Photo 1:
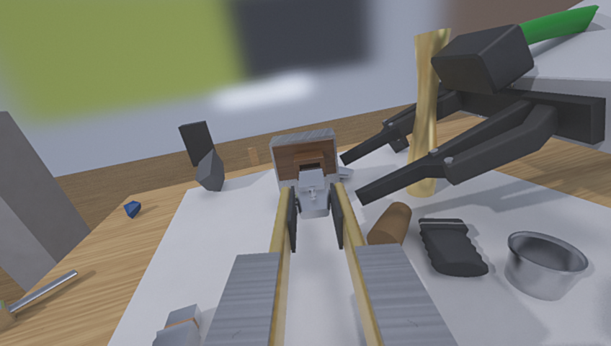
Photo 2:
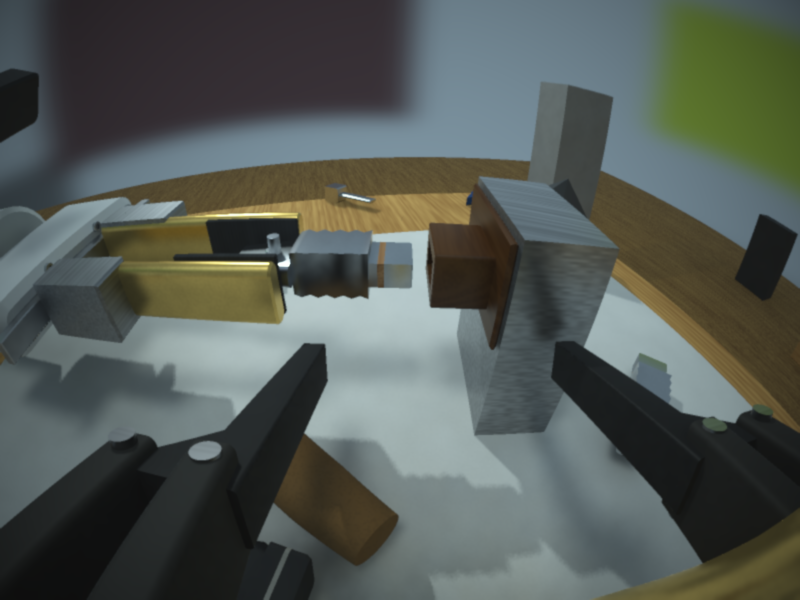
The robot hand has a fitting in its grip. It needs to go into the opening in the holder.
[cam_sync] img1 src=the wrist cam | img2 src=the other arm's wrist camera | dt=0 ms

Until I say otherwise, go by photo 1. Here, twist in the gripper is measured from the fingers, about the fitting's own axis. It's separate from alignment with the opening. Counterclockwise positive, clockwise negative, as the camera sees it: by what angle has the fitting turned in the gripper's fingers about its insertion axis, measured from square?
4°
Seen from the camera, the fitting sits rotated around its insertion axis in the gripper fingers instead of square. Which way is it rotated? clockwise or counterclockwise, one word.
counterclockwise
